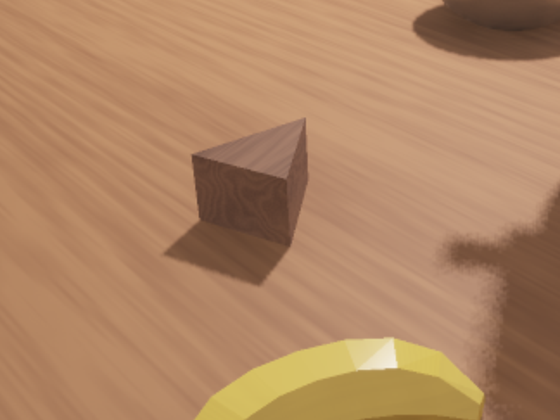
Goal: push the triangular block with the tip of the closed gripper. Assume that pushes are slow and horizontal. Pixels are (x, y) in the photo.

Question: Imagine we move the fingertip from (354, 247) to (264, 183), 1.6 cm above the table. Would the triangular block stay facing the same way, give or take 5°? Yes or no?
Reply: No
